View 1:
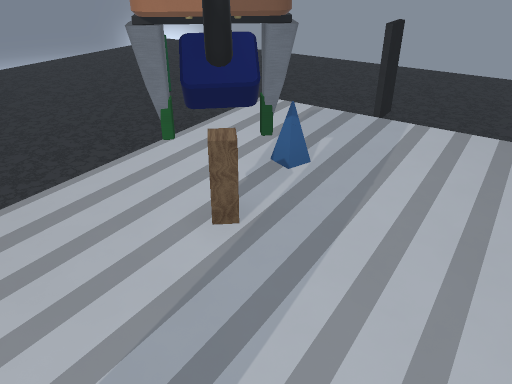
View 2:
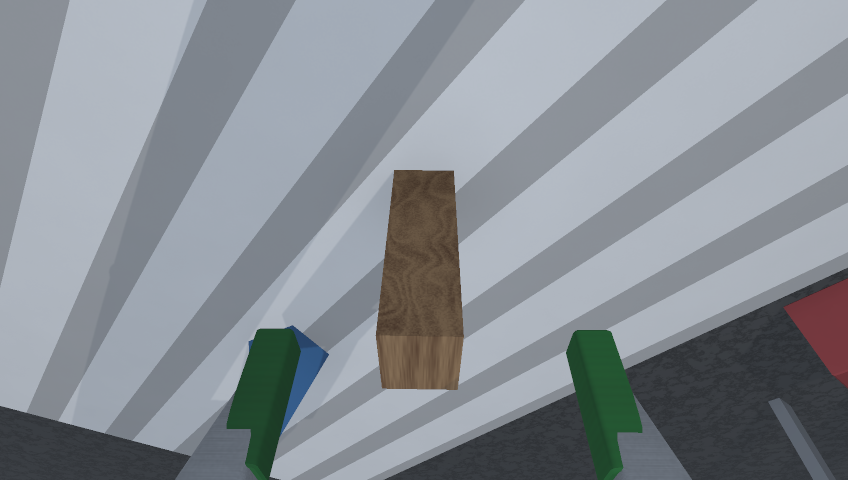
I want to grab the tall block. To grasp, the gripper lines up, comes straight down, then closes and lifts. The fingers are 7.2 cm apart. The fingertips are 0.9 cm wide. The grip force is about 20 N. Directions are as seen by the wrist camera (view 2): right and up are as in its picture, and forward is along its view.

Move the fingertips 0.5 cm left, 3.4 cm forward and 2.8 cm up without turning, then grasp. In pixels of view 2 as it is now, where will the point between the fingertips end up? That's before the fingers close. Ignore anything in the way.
(415, 235)

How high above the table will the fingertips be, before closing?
5.3 cm

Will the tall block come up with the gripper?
No.
